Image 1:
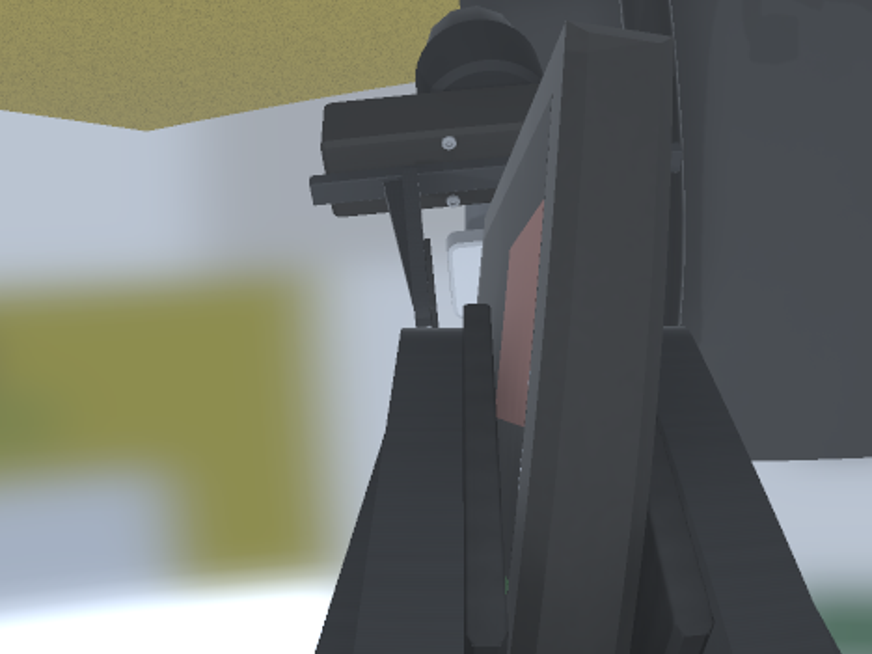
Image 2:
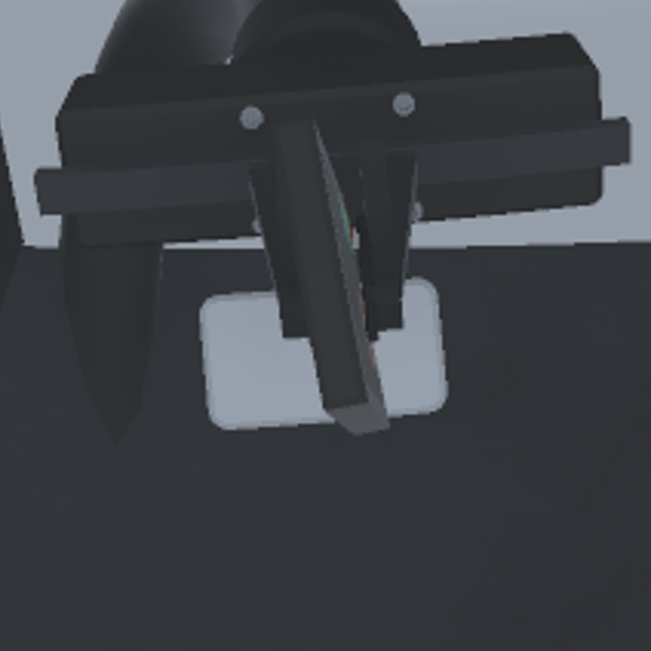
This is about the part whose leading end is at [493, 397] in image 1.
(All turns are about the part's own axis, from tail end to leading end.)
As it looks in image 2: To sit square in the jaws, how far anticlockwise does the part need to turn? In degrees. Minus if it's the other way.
-6
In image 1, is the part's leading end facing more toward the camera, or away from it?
Away
